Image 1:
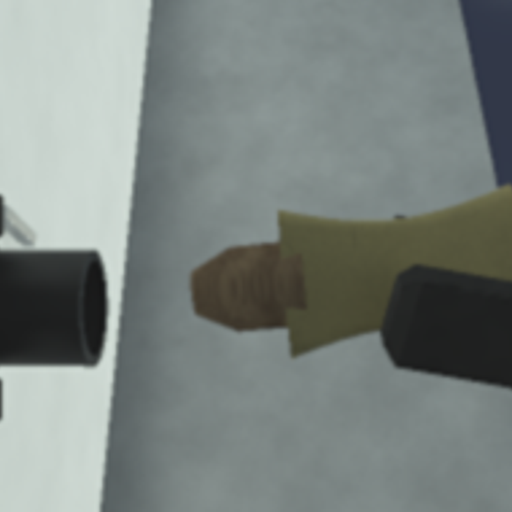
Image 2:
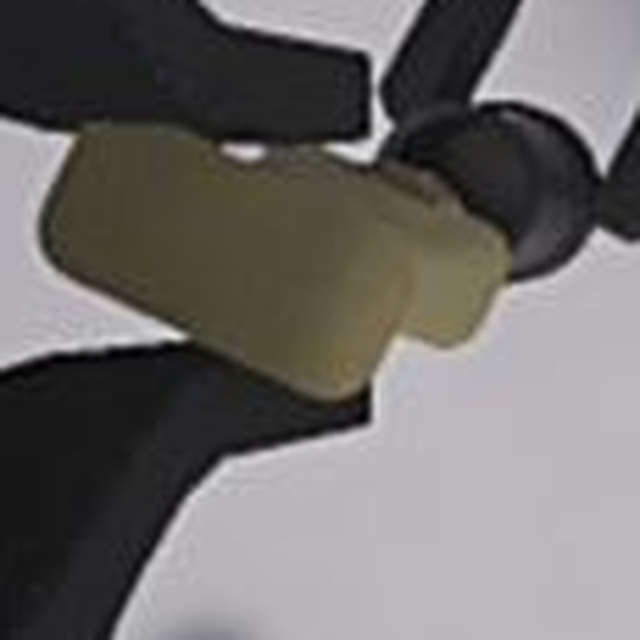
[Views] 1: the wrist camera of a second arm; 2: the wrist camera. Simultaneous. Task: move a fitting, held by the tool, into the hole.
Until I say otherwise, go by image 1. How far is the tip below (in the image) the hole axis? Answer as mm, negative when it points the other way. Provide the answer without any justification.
-2.3
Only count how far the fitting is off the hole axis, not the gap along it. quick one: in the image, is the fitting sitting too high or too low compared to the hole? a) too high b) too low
a
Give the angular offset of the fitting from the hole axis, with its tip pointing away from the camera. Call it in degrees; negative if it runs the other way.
+2
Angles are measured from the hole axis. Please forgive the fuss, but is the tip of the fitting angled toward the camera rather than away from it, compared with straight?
No
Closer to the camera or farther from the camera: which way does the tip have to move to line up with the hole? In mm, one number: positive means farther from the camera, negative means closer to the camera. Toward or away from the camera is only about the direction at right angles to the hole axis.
-4.6
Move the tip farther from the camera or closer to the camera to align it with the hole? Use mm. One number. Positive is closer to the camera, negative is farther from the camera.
+4.6
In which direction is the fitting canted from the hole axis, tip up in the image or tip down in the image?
Down
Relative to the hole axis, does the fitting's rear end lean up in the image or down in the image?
Up
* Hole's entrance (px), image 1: (95, 308)
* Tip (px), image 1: (194, 293)
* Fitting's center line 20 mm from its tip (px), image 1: (325, 280)
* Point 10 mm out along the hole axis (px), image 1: (161, 308)
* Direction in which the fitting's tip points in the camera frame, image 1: [-0.99, 0.09, 0.12]
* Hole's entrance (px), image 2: (454, 187)
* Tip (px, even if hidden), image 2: (408, 239)
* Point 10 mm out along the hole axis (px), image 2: (422, 184)
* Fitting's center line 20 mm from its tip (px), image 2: (348, 244)
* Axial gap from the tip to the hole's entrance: 14.3 mm
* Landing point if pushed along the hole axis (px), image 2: (455, 239)
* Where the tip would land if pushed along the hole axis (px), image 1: (102, 293)
